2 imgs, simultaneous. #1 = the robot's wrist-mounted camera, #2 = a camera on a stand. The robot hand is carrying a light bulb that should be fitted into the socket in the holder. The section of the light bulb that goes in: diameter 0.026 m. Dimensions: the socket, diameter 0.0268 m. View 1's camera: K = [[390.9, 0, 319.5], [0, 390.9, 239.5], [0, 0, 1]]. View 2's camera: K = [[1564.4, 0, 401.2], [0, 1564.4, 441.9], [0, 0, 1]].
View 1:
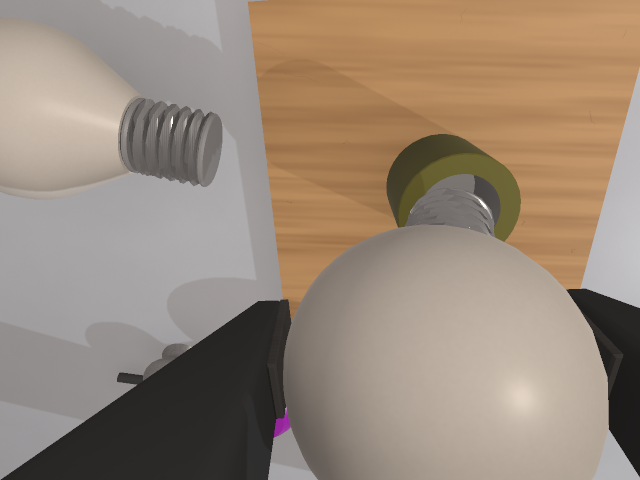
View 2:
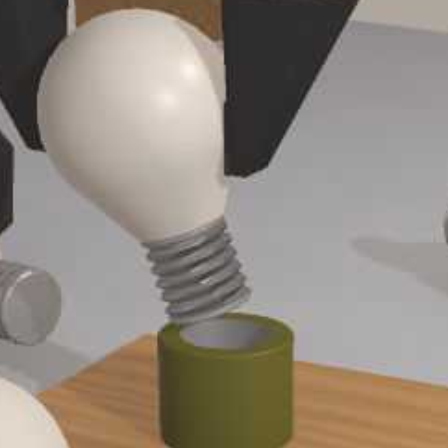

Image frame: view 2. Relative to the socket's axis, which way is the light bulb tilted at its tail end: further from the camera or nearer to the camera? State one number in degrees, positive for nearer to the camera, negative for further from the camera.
-3
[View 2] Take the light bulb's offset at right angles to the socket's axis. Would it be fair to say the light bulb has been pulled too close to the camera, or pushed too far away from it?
pushed
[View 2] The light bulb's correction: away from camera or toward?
Toward the camera.
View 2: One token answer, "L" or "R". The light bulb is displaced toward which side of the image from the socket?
L
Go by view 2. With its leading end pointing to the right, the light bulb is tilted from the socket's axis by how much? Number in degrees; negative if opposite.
+19
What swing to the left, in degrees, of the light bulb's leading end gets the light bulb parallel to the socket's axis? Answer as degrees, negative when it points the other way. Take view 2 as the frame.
+19
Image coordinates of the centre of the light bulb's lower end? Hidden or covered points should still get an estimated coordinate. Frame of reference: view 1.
(449, 223)
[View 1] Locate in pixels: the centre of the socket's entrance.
(458, 213)
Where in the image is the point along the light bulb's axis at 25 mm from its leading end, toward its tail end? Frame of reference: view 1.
(442, 269)
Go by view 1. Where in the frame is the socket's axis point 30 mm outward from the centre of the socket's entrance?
(491, 256)
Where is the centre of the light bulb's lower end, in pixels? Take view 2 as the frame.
(210, 308)
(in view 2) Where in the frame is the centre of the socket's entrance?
(226, 333)
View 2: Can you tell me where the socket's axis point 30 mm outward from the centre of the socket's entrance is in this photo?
(225, 234)
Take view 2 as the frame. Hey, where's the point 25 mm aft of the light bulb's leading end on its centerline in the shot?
(181, 228)
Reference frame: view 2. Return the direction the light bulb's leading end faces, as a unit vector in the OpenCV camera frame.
[0.29, 0.89, 0.36]
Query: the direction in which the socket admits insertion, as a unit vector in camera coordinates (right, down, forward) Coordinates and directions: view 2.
[-0.04, 0.92, 0.39]
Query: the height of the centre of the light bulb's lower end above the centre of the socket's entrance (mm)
7.1
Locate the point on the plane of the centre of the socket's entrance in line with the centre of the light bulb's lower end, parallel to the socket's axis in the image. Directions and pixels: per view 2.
(211, 331)
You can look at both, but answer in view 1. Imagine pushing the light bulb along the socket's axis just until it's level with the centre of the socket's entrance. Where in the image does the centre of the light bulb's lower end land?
(443, 214)
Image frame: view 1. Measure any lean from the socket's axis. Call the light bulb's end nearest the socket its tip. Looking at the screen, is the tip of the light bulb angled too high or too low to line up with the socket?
Too high
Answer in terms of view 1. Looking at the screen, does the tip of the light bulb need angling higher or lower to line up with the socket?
Lower
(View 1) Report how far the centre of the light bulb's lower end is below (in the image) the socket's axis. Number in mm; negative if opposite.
+0.5
